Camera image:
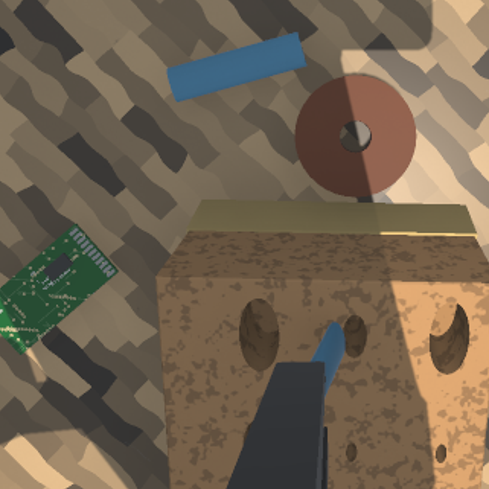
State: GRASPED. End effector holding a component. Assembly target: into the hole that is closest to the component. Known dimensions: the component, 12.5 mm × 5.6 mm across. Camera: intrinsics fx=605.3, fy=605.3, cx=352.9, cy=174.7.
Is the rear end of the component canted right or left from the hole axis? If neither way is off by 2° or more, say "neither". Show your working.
Tip at (335, 342)
10 mm back along its center line: (326, 361)
If it were straight, that would be at (334, 362)
The difference has a component of 8.3 px left
At about 3.78 px/mm, that's 8.3 / 3.78 = 2.2 mm
Its rear end leans asin(2.2 / 10) = 13° that way, so its tip points right
Answer: Left

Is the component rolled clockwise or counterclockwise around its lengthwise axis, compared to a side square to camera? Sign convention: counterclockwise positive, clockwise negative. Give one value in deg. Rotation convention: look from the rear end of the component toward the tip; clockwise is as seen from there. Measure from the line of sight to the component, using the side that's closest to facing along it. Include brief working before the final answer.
Across its tip, its midline runs from (325, 341) to (345, 343)
Square to the camera, that would run from (326, 337) to (344, 346)
So it's rolled about 24° counterclockwise
Answer: 24

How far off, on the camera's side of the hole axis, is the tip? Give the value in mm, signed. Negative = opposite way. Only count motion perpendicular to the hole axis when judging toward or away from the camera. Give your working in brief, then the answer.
Tip at (335, 342), hole at (354, 337)
Gap along the axis ≈ 1.6 mm
Pushed straight in, it lands at (335, 339)
Its miss has a component of 2.3 px farther from the camera
Scale that way ≈ 3.16 px/mm
Offset = 2.3 / 3.16 = 0.7 mm
Answer: -0.7

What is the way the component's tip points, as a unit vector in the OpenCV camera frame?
[0.22, -0.25, 0.94]
